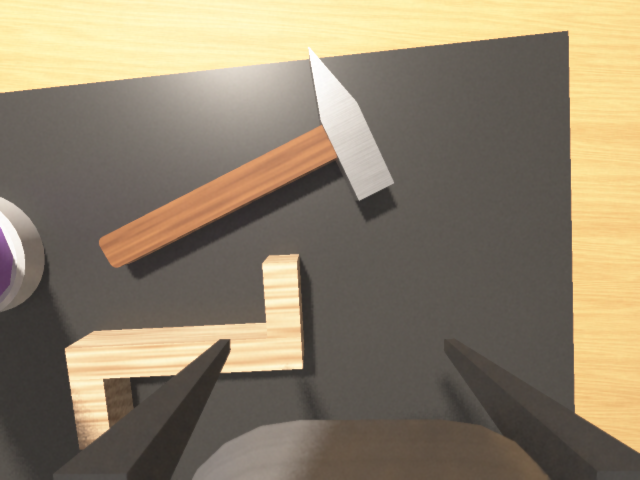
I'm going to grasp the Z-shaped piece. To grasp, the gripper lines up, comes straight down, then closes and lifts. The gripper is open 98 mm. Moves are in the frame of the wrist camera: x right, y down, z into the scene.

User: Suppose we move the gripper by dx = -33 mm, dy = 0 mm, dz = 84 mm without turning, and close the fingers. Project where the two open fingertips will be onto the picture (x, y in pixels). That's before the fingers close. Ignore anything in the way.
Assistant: (215, 308) and (354, 308)

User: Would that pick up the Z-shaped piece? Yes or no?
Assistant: Yes

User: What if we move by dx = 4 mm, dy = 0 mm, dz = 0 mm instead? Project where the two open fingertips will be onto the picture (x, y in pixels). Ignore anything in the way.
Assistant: (240, 344) and (453, 344)

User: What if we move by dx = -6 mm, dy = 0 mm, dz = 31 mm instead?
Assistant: (235, 327) and (412, 326)
